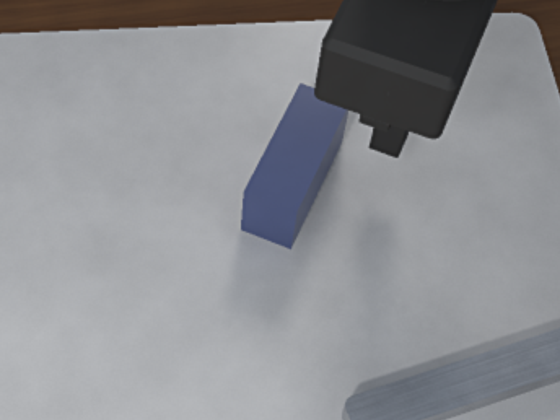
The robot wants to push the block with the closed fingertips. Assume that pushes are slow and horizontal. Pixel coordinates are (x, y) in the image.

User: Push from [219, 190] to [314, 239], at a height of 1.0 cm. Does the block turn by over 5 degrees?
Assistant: Yes.

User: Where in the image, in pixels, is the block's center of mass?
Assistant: [295, 165]

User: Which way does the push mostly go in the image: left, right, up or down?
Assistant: right
